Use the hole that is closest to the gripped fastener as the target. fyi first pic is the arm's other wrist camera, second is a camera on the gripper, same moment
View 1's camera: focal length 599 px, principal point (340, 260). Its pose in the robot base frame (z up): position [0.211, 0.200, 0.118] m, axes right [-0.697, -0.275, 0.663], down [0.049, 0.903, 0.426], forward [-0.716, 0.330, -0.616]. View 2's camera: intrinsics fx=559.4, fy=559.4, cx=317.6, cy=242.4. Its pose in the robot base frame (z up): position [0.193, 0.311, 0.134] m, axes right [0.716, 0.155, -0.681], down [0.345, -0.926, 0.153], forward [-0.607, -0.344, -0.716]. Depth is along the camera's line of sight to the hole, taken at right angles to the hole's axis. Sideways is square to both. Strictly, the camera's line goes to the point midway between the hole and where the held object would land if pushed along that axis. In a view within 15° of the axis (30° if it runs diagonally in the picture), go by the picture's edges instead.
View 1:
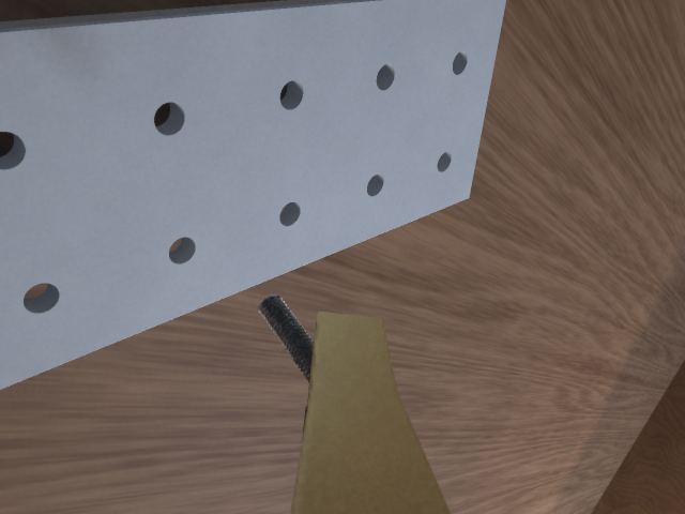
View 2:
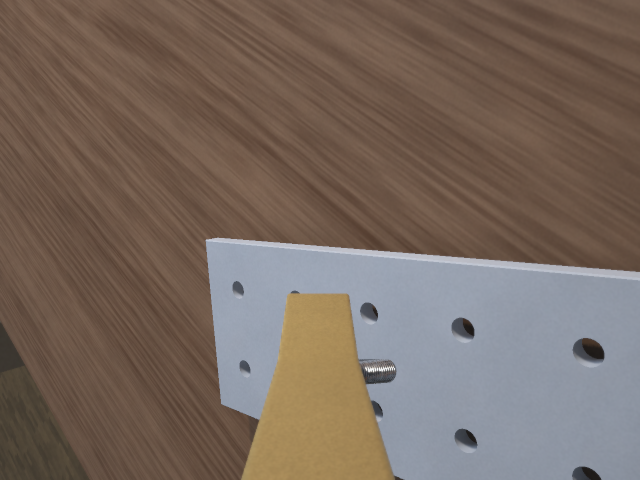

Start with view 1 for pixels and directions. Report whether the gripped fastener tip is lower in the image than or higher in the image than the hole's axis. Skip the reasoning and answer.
Higher

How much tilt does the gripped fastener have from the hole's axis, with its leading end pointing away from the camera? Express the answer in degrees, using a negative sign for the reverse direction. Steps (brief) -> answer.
If it were straight, the gripped fastener would be seen about 49° from end-on
It's seen about 62° from end-on
Its tail end leans 62 - 49 = 13° further from the camera, so its leading end points nearer to the camera
Answer: -13

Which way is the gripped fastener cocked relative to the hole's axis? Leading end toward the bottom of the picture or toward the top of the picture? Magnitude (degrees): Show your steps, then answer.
Leading end at (268, 302)
10 mm back along its center line: (297, 342)
If it were straight, that would be at (302, 329)
The difference has a component of 13.1 px toward the bottom of the picture
At about 5.69 px/mm, that's 13.1 / 5.69 = 2.3 mm
Its tail end leans asin(2.3 / 10) = 13° that way, so its leading end points toward the top of the picture
Answer: Up, 13°
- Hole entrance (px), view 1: (182, 250)
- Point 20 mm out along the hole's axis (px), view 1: (233, 293)
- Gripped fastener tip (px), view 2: (387, 370)
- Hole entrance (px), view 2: (462, 330)
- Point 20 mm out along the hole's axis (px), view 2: (417, 354)
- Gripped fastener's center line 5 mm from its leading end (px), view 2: (374, 371)
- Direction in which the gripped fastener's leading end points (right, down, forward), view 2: [0.63, 0.15, 0.76]
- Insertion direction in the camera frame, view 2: [0.68, -0.15, 0.72]
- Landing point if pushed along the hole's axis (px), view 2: (454, 334)
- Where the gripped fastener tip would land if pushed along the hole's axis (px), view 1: (191, 241)
